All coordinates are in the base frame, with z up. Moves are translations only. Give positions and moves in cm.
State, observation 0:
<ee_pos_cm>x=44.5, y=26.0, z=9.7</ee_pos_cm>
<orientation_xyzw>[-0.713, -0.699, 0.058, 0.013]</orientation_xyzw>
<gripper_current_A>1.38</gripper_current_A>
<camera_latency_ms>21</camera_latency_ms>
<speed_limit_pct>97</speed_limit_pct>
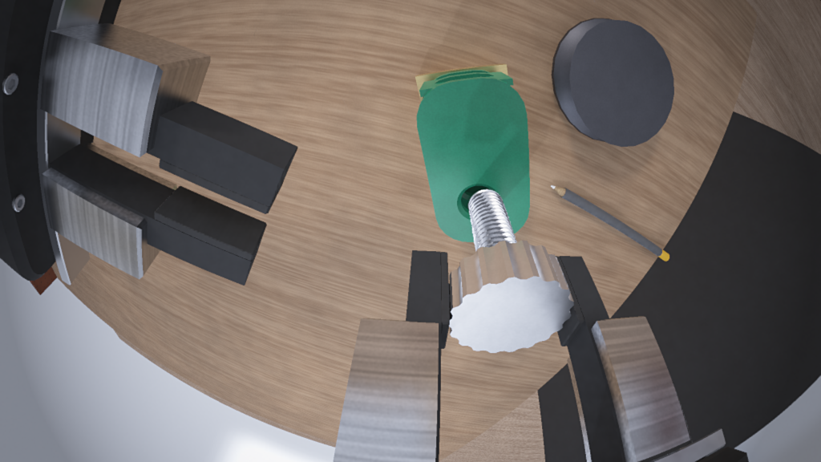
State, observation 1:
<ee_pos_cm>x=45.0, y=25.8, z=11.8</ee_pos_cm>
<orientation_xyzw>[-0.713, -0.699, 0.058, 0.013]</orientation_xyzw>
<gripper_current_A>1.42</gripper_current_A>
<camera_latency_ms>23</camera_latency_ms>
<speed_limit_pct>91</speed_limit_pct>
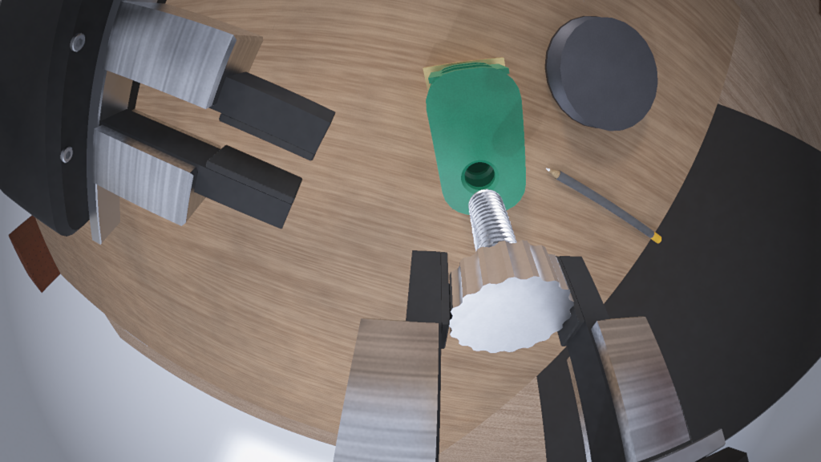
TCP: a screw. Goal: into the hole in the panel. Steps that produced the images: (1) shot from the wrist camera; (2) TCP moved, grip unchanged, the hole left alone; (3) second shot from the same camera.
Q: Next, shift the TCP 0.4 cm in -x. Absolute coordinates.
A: x=44.6, y=25.8, z=11.8

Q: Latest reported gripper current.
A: 1.42 A

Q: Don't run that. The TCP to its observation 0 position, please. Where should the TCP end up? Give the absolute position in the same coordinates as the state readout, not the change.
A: x=44.5, y=26.0, z=9.7
